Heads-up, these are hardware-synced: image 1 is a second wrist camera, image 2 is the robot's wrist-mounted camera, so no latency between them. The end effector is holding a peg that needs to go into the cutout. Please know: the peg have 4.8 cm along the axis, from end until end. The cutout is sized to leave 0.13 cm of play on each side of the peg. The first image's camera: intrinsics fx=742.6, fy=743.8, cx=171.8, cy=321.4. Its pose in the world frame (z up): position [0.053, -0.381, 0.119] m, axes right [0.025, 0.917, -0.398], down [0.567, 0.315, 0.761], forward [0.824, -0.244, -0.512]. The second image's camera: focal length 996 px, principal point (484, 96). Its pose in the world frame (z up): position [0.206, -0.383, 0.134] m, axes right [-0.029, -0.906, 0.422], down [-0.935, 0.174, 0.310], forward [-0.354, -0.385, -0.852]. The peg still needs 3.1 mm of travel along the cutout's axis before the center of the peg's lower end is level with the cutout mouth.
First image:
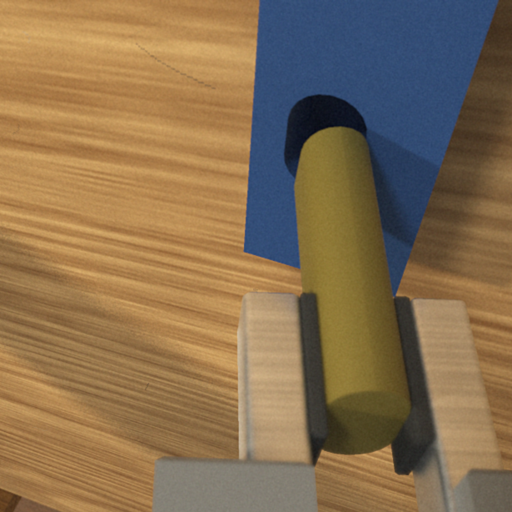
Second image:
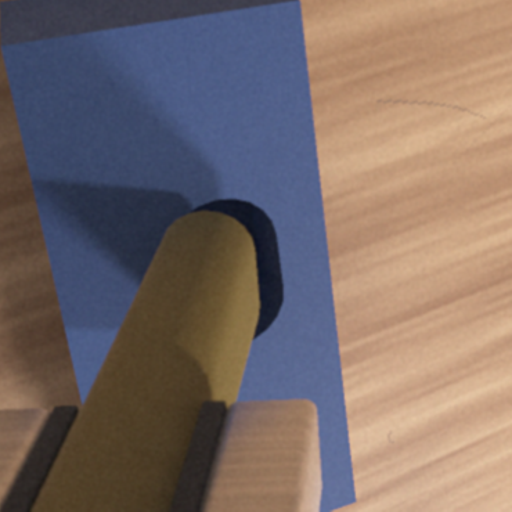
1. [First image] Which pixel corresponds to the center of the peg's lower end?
(329, 169)

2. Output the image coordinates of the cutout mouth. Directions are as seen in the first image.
(323, 146)

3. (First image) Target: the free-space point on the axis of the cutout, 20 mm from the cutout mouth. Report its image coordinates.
(286, 227)

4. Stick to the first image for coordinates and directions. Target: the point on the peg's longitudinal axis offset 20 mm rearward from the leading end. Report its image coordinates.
(340, 260)

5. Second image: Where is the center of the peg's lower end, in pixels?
(211, 279)

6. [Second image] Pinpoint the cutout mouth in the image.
(227, 275)

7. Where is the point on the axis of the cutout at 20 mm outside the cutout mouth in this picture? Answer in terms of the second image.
(264, 360)

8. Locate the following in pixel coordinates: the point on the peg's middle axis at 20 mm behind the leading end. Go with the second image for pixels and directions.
(173, 382)

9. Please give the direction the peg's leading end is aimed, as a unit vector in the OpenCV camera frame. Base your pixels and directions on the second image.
[-0.06, -0.36, 0.93]

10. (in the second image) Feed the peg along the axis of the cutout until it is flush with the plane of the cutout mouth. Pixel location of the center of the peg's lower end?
(206, 267)

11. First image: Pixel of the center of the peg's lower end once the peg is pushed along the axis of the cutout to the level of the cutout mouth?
(335, 157)

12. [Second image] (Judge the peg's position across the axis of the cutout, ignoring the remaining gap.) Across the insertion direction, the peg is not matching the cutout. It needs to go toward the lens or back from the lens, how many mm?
Back from the lens, 2.3 mm.

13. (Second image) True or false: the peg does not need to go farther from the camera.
False

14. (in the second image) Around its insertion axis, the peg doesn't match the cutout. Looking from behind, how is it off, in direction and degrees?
Clockwise by 3°

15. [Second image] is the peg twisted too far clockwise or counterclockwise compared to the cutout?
clockwise

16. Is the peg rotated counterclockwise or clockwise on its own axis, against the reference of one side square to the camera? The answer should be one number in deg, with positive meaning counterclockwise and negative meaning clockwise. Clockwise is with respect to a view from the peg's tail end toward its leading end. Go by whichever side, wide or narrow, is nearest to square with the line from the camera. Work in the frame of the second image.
22

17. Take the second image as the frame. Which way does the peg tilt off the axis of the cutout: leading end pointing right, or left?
right

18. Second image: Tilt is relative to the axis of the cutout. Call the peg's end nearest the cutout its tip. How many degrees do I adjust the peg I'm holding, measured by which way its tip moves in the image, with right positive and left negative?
-21°

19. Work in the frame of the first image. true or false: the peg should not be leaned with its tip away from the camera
true

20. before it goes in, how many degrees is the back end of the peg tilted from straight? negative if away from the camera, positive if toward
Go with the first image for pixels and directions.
+4°
